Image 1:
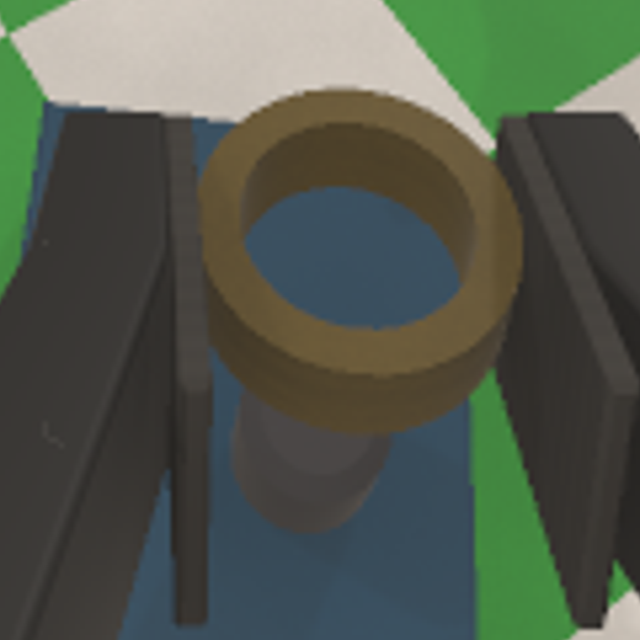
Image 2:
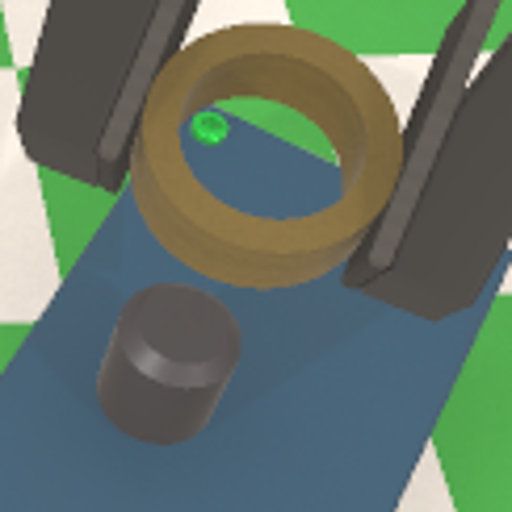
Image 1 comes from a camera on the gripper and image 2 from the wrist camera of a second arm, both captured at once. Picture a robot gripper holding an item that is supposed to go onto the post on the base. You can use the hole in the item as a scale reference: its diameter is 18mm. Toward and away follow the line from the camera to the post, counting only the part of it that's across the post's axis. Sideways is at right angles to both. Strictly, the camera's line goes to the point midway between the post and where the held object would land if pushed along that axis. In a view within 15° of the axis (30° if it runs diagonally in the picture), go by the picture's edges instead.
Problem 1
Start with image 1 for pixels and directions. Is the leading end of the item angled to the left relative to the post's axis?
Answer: No
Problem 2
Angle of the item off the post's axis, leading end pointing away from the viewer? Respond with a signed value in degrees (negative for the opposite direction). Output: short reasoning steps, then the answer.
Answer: If it were straight, the item would be seen about 20° from end-on
It's seen about 32° from end-on
Its top leans 32 - 20 = 12° away from the viewer, so its leading end points toward the viewer
Answer: -12
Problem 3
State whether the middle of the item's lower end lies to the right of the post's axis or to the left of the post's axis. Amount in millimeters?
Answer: Left, 1.3 mm
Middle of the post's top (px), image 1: (317, 413)
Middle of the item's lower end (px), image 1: (347, 283)
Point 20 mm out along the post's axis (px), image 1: (342, 348)
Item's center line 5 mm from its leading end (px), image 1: (352, 248)
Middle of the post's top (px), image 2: (184, 325)
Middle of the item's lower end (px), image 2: (253, 176)
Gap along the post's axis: 30.6 mm
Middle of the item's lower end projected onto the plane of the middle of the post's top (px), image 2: (183, 339)
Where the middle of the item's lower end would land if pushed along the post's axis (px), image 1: (310, 392)
